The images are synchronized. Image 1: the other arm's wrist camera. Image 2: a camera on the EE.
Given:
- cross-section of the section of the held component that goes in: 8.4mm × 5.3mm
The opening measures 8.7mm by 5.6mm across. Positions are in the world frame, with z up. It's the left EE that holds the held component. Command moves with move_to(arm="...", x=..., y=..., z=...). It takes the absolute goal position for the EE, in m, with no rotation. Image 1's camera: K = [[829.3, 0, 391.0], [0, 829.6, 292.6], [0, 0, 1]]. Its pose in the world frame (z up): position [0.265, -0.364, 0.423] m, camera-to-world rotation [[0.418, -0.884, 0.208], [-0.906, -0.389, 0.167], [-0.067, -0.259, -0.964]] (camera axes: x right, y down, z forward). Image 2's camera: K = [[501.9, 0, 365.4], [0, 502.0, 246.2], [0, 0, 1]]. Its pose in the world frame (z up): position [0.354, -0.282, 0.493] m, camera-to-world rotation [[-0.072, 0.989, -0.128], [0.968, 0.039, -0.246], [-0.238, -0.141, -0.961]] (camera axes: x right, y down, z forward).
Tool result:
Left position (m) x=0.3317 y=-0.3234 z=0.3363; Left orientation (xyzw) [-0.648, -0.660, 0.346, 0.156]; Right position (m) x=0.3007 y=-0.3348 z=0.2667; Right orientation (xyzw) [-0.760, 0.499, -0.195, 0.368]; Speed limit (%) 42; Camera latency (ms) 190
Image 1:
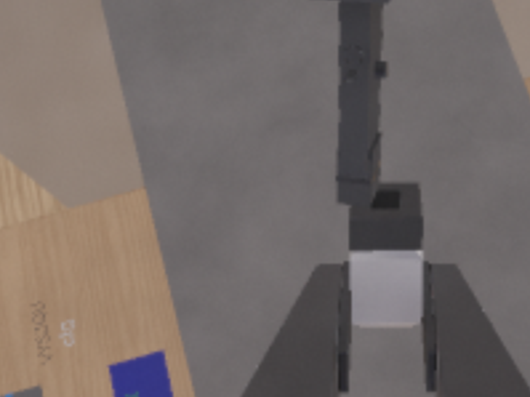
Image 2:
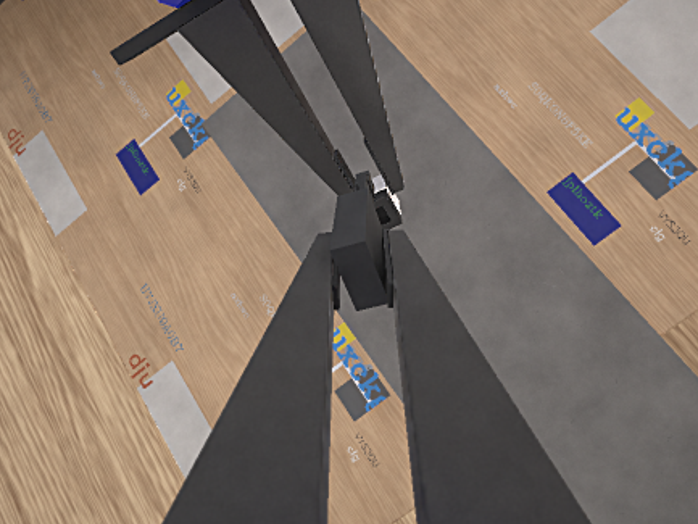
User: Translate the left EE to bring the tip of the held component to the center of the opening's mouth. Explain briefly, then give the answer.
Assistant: Now at x=0.3317 y=-0.3234 z=0.3363
Move by x=0.0092 y=0.0017 z=-0.0251
x: 0.3317 + 0.0092 = 0.3409
y: -0.3234 + 0.0017 = -0.3217
z: 0.3363 - 0.0251 = 0.3112
Answer: move_to(arm="left", x=0.3409, y=-0.3217, z=0.3112)
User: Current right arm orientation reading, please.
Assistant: [-0.760, 0.499, -0.195, 0.368]
